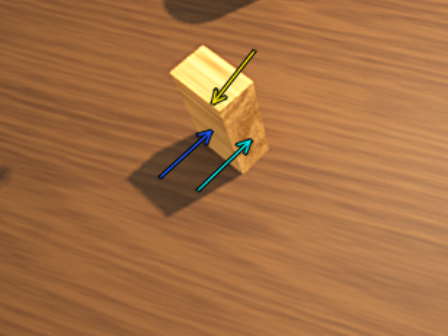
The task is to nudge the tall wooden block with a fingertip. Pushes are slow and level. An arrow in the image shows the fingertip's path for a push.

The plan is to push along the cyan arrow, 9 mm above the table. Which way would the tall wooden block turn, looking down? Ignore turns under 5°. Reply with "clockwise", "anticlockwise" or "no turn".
anticlockwise
